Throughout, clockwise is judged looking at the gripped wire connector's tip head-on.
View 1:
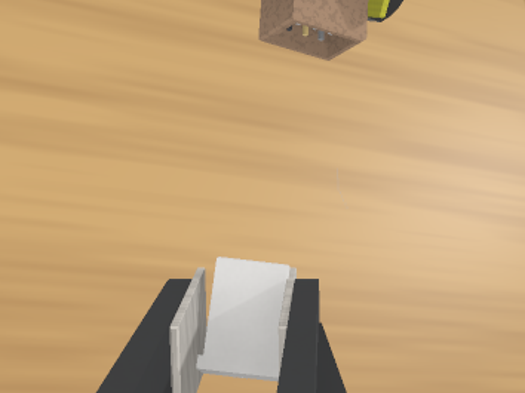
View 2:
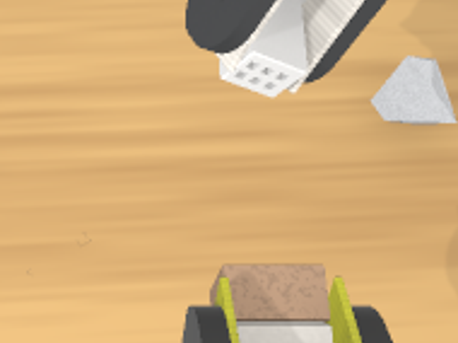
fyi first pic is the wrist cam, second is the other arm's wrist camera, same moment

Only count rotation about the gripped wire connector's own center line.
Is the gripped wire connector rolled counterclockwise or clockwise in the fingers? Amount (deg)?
counterclockwise, 5°
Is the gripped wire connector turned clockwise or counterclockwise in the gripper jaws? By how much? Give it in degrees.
counterclockwise, 5°
